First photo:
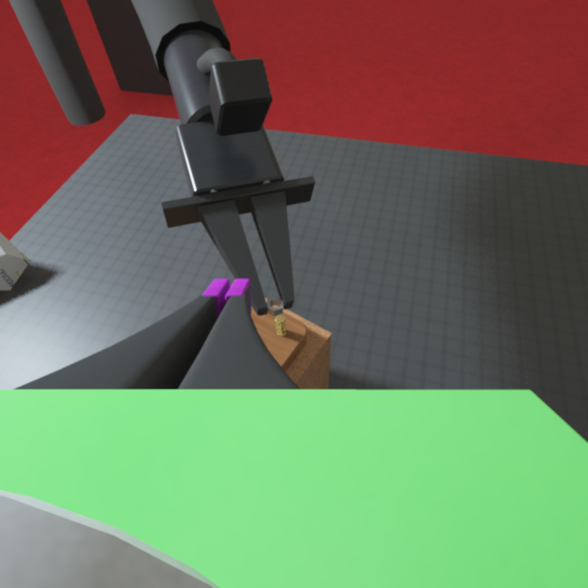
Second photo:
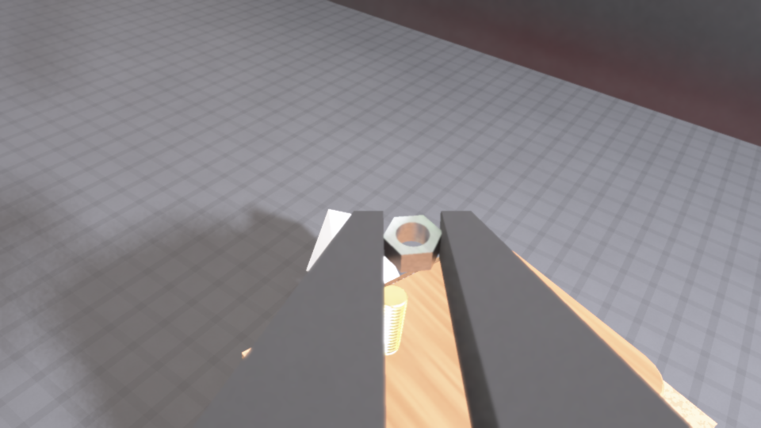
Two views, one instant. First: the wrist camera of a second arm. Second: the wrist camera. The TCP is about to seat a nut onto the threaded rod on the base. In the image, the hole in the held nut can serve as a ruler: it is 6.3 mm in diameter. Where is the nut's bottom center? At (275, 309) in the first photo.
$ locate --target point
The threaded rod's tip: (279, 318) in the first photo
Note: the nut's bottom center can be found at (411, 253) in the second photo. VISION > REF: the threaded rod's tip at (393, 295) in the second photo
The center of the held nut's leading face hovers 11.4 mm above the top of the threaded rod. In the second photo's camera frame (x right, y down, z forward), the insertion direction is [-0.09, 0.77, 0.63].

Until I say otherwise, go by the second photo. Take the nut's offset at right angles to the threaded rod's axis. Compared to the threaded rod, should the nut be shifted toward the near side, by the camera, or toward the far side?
Toward the near side, 1 mm.

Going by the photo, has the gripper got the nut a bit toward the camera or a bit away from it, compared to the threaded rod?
A bit away from the camera, 1 mm.

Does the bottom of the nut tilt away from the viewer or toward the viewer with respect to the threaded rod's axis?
away

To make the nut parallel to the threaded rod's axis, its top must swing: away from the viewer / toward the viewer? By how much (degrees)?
away, 5.0°
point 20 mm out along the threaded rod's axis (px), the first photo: (277, 299)
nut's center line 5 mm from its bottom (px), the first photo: (274, 303)
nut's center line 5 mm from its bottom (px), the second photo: (412, 234)
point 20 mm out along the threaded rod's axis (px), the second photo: (405, 219)
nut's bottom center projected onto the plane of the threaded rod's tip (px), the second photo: (404, 294)
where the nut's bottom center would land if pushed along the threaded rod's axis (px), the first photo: (276, 320)

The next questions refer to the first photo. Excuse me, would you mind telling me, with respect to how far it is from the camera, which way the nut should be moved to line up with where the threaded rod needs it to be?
Farther from the camera
